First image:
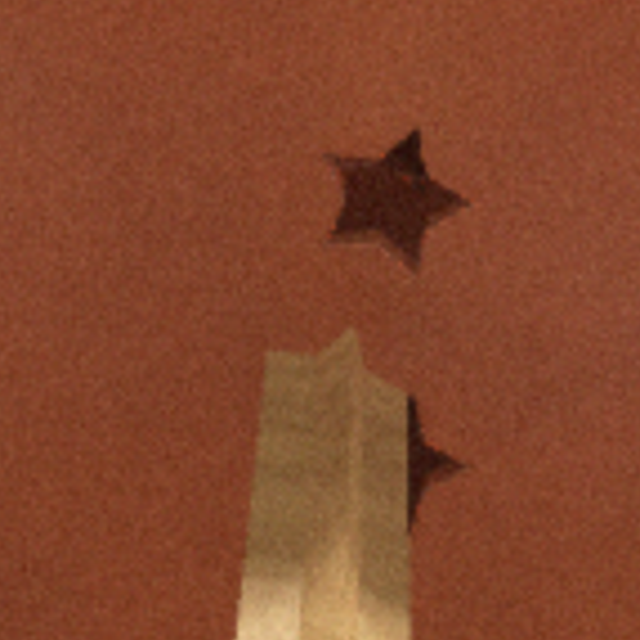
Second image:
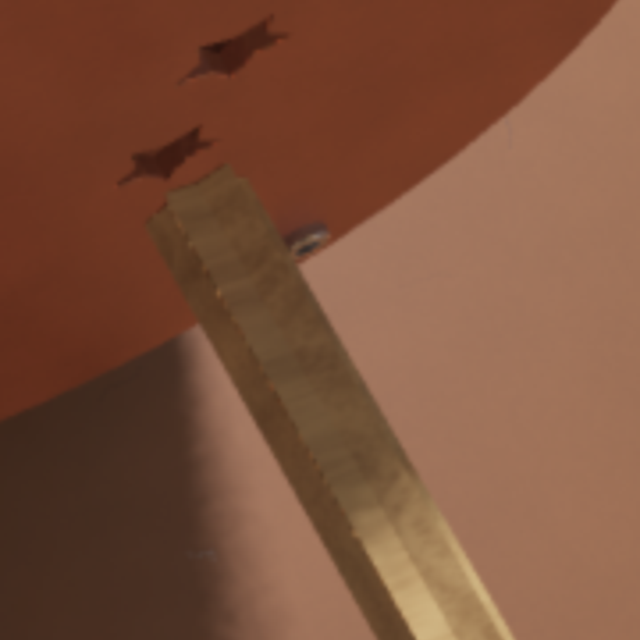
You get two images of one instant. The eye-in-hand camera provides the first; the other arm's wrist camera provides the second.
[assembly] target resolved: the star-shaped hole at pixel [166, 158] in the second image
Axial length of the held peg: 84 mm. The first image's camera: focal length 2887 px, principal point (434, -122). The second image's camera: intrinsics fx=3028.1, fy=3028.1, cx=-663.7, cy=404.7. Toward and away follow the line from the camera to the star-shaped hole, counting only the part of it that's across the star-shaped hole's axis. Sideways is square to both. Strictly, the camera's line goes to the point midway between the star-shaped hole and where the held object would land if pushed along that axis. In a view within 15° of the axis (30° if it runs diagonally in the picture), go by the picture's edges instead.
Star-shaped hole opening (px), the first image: (388, 466)
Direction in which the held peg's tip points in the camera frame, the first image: [-0.01, -0.23, 0.97]
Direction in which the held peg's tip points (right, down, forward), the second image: [-0.38, -0.86, 0.35]
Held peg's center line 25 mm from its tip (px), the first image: (319, 584)
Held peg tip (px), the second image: (193, 191)
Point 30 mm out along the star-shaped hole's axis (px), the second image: (331, 474)
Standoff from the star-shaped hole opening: 0.0064 m
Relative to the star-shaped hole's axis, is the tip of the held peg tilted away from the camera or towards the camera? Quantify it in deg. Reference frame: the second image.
Towards, 1.0°
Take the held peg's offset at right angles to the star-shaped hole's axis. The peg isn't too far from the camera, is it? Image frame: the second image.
No, it isn't.
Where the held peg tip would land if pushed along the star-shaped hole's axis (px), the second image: (158, 124)
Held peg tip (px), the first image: (330, 390)
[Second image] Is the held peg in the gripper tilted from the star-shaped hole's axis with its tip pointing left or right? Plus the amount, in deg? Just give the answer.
Left, 1.9°
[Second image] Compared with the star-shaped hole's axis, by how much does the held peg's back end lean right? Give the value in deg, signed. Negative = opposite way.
1.9
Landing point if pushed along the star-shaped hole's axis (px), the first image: (336, 349)
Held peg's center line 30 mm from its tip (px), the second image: (379, 517)
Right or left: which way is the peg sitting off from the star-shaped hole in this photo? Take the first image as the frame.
left
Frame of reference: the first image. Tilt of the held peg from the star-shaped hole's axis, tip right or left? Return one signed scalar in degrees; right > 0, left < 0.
-2.1
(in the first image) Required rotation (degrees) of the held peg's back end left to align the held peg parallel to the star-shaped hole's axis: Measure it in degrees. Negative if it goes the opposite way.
2.1
